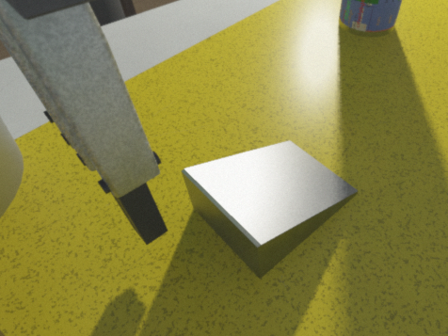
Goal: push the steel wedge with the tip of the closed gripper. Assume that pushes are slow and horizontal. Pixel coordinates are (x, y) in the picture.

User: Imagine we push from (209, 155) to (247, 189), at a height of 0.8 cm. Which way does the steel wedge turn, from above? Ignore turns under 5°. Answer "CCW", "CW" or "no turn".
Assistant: no turn
